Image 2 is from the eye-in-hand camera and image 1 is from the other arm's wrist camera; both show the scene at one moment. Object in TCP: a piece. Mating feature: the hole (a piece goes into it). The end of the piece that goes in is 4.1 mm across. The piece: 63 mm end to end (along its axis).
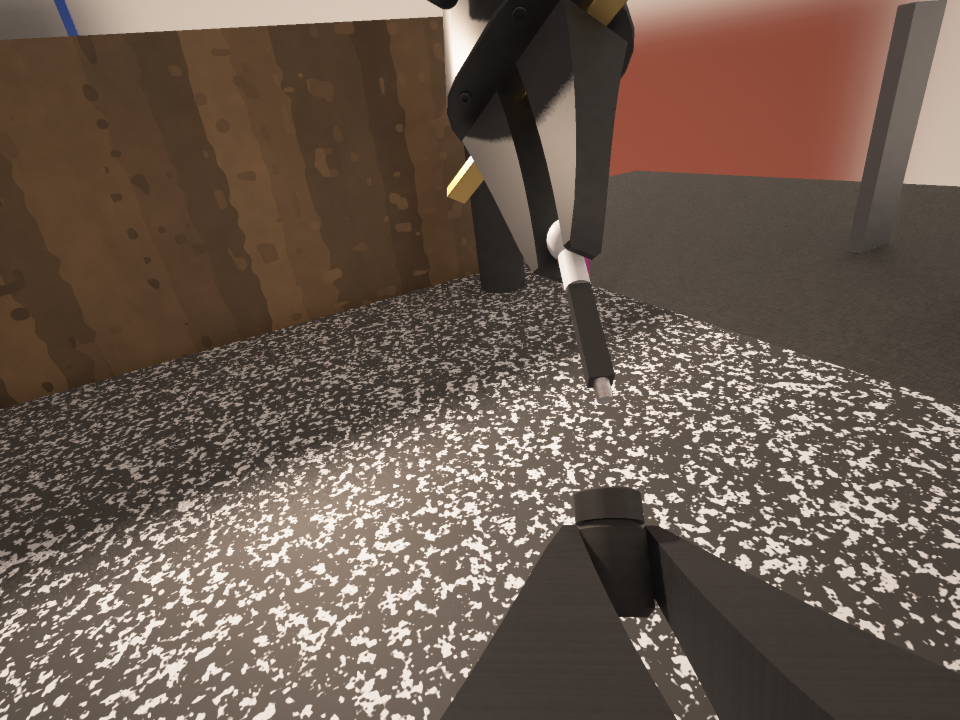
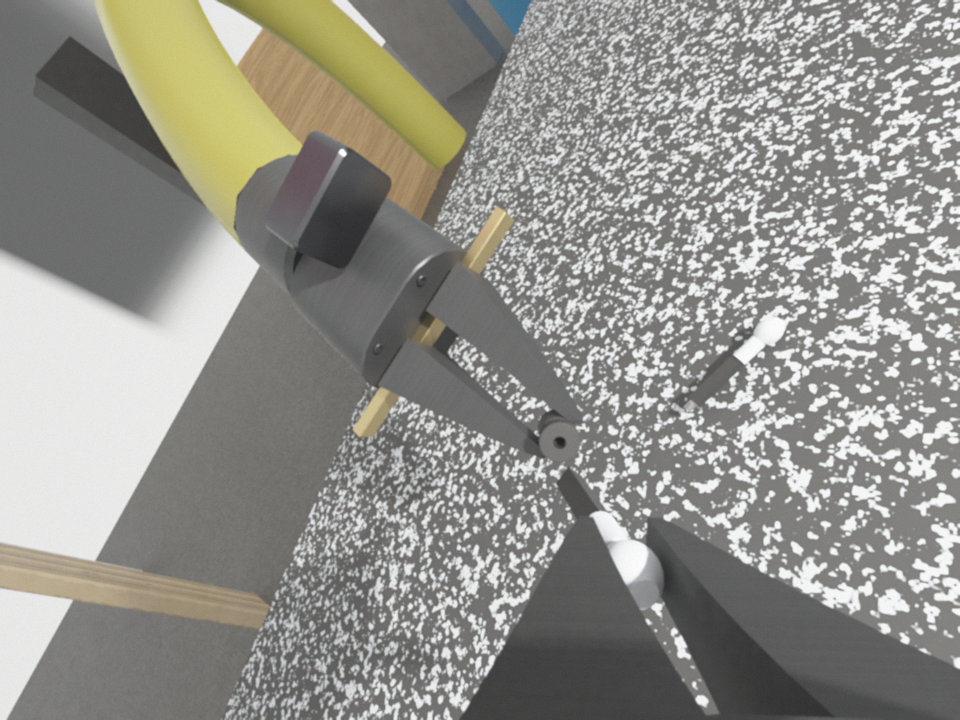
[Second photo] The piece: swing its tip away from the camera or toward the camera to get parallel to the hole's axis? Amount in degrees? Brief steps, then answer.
If it were straight, the piece would be seen about 20° from end-on
It's seen about 23° from end-on
Its tail end leans 23 - 20 = 3° away from the camera, so its tip points toward the camera
=> 3 degrees away
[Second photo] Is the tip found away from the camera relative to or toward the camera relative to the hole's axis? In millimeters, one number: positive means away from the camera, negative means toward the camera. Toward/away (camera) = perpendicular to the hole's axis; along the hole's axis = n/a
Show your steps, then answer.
The second photo: tip at [564, 473], hole at [559, 443]
The first photo: tip at [605, 400], hole at [606, 493]
Let g be the gap along the axis, d the offset away from the second photo's camera, and s the offset to the right in the second photo
s ≈ -0.2 mm
In the second photo it looks 9.2 mm out along the axis: 0.28 g + 0.96 d = 9.2
In the first photo it looks 21.7 mm out along the axis: 0.98 g - 0.17 d - 0.11 s = 21.7
Solving: g = 22.6 mm, d = 3.0 mm
=> 3.0
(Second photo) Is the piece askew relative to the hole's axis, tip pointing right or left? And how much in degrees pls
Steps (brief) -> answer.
Tip at [564, 473]
50 mm back along its center line: [619, 557]
If it were straight, that would be at [580, 556]
The difference has a component of 39.1 px right
At about 4.92 px/mm, that's 39.1 / 4.92 = 7.9 mm
Its tail end leans asin(7.9 / 50) = 9° that way, so its tip points left
=> 9 degrees left
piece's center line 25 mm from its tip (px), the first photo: [585, 320]
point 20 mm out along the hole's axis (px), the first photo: [598, 407]
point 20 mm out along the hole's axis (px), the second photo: [563, 461]
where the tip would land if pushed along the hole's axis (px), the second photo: [560, 451]
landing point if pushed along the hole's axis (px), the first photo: [615, 495]
